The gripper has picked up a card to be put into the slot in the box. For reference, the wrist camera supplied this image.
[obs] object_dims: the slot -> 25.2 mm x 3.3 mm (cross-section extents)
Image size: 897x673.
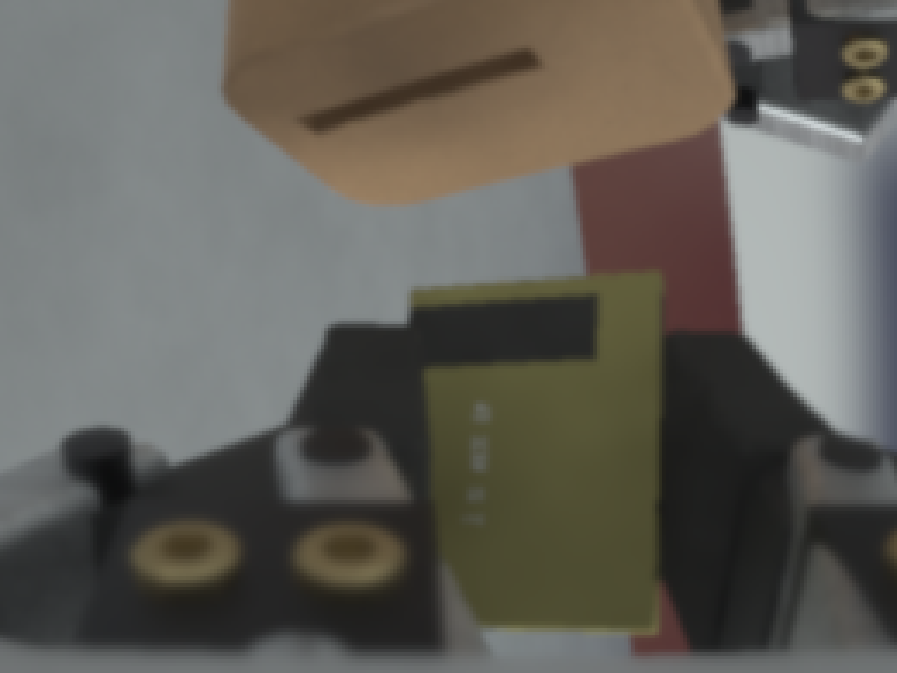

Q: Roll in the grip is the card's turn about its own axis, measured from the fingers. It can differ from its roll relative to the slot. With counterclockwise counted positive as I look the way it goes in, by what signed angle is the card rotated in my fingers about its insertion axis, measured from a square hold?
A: 23°

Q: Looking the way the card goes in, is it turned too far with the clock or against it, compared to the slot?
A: With it

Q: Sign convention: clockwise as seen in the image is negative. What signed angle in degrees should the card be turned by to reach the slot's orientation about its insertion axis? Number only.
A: 7

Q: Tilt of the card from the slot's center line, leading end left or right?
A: right

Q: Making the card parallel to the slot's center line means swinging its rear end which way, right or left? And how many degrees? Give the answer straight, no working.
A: 5° right

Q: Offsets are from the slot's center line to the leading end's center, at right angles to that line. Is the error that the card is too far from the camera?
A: Yes
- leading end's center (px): (534, 283)
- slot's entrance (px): (414, 93)
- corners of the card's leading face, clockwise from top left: (410, 288), (660, 270), (664, 279), (417, 296)
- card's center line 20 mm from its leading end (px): (525, 493)
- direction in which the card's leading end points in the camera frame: [0.08, -0.97, 0.22]
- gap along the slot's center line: 19 mm
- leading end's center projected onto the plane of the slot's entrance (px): (523, 113)
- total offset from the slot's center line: 11 mm
